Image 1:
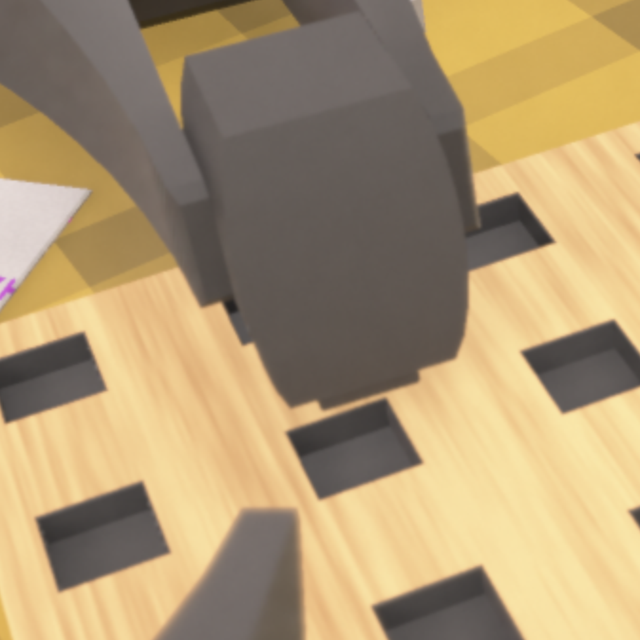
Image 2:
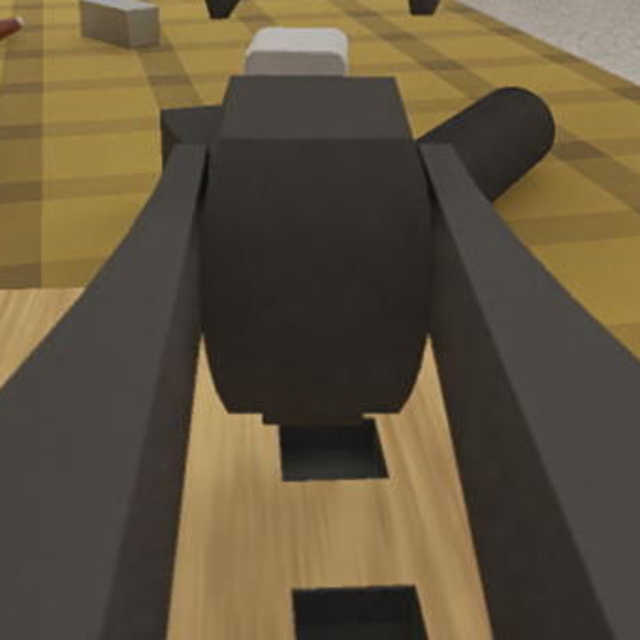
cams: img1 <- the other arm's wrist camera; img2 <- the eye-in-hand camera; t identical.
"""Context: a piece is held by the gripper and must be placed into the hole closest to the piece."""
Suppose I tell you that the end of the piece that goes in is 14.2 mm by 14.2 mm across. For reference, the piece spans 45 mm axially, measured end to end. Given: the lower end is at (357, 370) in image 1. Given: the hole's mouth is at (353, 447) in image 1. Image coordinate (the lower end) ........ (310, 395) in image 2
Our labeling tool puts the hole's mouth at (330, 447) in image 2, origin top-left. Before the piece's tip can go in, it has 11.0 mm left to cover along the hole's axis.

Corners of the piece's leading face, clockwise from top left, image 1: (299, 357), (390, 330), (418, 383), (323, 411)
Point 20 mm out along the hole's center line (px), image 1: (331, 339)
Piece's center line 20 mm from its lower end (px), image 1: (332, 248)
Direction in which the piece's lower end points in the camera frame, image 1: [0.11, 0.74, 0.67]
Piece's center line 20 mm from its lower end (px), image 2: (312, 276)
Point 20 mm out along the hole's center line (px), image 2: (333, 331)
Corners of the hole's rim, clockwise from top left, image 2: (279, 421), (373, 418), (387, 477), (284, 480)
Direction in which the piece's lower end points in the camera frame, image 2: [0.00, 0.92, 0.39]
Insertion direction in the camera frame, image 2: [0.00, 0.95, 0.32]
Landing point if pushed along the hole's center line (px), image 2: (310, 459)
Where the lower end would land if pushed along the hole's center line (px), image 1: (369, 427)
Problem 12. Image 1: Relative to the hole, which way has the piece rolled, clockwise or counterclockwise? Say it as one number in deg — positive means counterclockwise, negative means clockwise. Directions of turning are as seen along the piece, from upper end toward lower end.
-3
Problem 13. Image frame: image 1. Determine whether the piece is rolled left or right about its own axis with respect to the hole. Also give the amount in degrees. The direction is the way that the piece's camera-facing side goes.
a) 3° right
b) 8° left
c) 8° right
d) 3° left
d
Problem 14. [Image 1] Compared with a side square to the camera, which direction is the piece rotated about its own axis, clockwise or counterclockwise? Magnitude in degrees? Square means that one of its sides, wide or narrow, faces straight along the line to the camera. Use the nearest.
9° counterclockwise
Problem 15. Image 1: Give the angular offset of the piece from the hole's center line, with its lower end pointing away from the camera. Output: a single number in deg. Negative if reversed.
-4
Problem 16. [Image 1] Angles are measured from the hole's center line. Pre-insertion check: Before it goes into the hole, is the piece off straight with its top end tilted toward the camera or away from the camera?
Its top end is tilted 4° away from the camera.
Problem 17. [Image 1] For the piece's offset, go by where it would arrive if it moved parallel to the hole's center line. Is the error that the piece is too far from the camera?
Yes
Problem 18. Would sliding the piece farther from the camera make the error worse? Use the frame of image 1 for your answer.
Yes
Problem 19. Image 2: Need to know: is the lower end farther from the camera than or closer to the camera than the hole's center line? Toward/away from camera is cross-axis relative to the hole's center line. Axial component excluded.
Closer
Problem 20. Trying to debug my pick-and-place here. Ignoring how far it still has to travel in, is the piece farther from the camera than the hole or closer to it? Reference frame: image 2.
Closer
